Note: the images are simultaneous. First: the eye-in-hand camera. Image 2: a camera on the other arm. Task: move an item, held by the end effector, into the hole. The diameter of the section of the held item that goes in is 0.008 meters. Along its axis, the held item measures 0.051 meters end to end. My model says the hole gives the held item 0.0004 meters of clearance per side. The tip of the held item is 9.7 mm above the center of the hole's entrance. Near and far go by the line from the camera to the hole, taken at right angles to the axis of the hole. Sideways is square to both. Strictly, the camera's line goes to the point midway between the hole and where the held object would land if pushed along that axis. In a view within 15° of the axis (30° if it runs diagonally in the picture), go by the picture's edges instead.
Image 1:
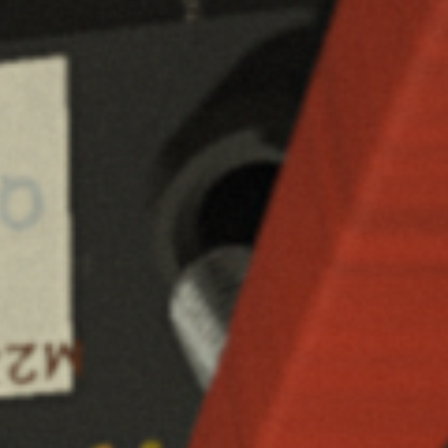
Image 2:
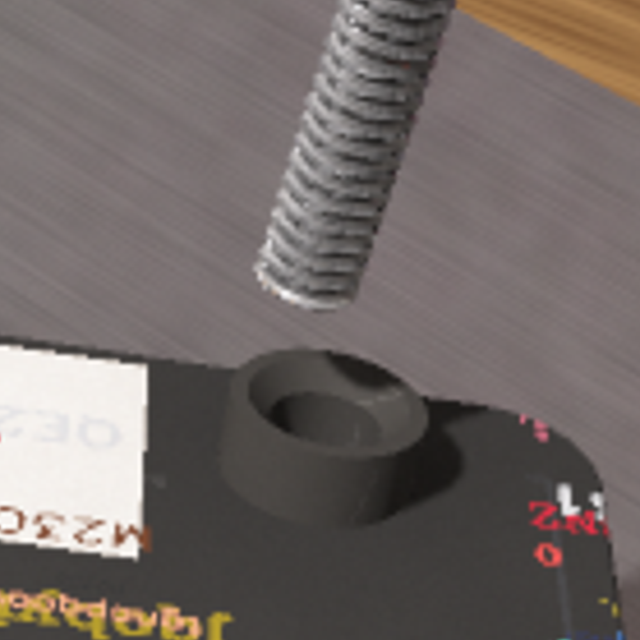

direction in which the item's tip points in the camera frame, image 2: [-0.25, 0.71, 0.66]
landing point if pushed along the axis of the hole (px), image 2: [282, 397]
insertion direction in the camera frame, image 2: [-0.15, 0.72, 0.68]
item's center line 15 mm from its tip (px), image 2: [366, 97]
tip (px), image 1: [225, 297]
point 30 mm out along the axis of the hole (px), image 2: [410, 27]
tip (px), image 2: [305, 284]
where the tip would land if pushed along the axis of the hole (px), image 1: [208, 237]
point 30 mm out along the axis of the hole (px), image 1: [324, 431]
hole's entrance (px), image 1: [260, 227]
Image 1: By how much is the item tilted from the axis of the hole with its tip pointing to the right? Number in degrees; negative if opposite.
-6
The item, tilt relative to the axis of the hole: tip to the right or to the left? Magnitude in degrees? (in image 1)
6 degrees left
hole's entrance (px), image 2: [329, 401]
